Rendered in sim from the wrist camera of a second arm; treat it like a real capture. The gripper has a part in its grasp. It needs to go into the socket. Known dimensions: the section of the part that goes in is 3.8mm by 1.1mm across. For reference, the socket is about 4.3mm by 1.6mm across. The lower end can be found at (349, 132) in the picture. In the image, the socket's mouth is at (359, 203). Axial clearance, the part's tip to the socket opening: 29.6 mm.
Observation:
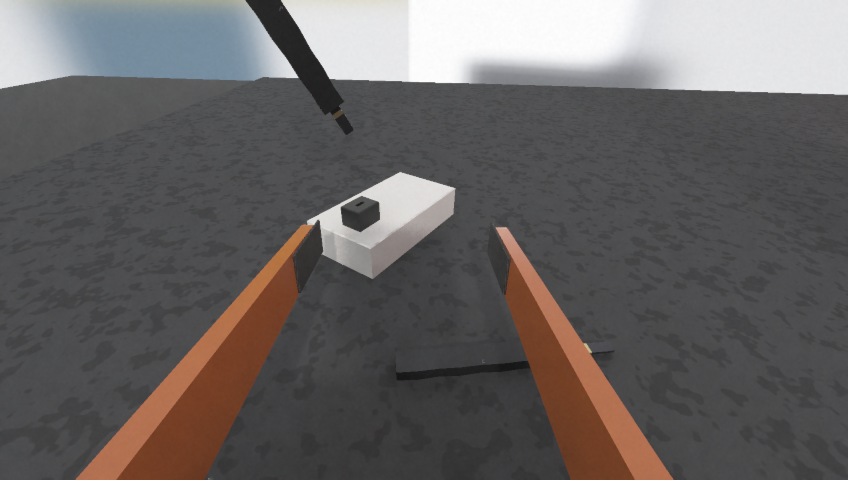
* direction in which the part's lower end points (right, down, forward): [0.29, 0.47, 0.83]
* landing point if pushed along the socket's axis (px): (356, 202)
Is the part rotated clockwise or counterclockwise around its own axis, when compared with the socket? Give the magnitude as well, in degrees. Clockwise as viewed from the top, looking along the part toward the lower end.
Hard to tell from this view: probably between 38.0° clockwise and 8.0° counterclockwise. I'd look again from closer, or from another side.
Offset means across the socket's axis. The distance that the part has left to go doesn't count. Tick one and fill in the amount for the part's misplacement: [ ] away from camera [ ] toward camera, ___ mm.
Away from camera, 2 mm
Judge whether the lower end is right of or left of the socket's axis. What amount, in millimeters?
left, 1 mm
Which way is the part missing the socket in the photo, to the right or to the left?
It's missing it to the left.
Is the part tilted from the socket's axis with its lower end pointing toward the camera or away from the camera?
away
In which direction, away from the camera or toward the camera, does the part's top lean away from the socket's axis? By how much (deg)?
toward, 23.4°
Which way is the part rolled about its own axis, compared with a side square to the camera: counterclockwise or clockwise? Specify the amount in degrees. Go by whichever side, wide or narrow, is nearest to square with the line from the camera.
Hard to tell from this view: somewhere between 33.0° clockwise and 13.0° counterclockwise. A closer look or another angle would help.
